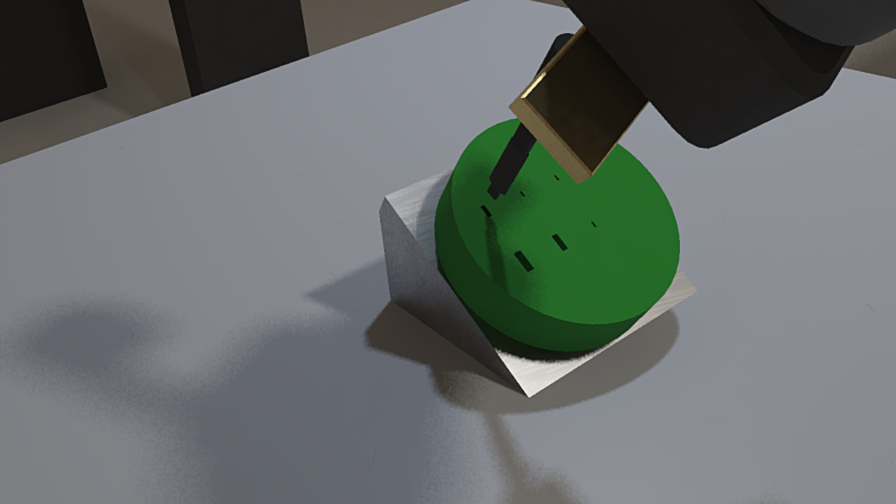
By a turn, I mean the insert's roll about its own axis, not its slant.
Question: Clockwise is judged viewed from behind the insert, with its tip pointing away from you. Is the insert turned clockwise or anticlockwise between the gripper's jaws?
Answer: clockwise

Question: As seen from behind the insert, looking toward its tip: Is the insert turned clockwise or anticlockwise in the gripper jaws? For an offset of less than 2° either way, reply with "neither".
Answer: clockwise
